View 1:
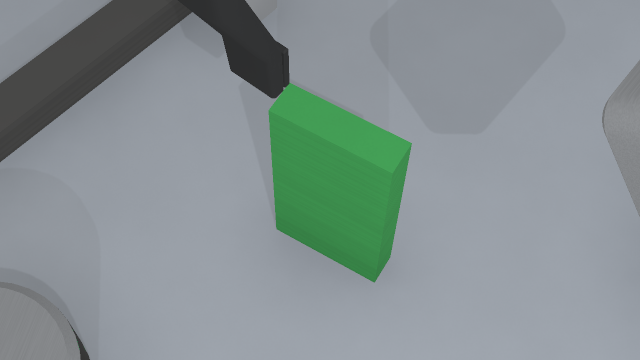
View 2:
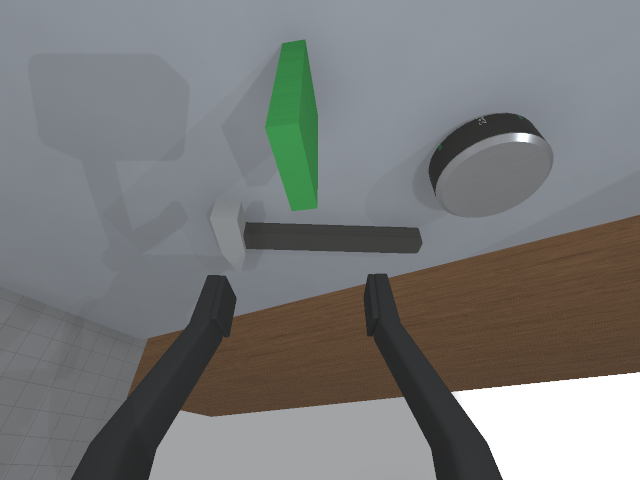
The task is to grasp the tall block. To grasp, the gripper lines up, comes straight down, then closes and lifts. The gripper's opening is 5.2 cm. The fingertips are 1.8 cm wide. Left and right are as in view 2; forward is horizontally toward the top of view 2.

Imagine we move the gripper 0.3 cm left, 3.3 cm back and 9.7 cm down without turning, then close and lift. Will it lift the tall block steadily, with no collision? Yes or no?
No
